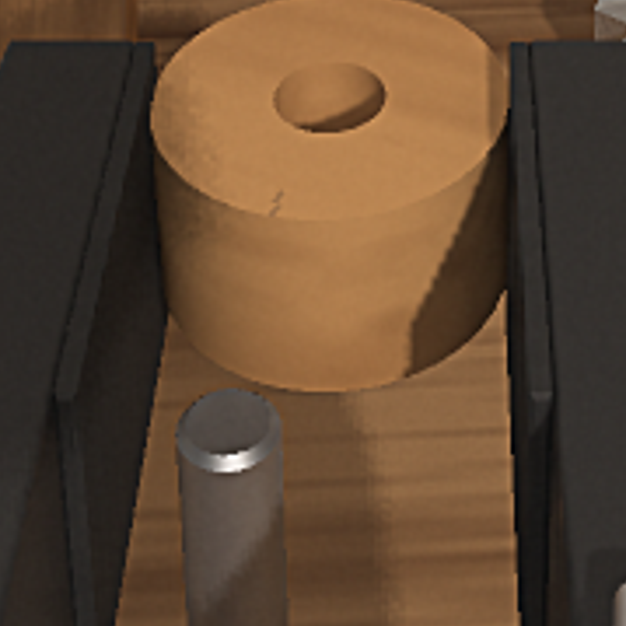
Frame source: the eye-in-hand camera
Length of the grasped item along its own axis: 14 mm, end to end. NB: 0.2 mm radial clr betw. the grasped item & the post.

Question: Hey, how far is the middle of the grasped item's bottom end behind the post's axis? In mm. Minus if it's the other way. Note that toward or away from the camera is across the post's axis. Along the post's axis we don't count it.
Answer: 6.1

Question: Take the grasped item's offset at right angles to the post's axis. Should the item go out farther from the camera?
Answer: No

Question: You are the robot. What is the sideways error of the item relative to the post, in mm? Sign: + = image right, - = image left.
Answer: +7.8 mm

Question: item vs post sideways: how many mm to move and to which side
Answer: 7.8 mm, left
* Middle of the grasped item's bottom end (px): [336, 262]
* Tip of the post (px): [228, 421]
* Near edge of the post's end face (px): [228, 455]
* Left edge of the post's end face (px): [185, 424]
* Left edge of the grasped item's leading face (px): [163, 276]
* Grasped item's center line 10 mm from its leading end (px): [331, 144]
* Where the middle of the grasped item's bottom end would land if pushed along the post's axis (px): [338, 346]
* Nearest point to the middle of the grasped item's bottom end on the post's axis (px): [224, 334]
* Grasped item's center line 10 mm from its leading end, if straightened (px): [333, 144]
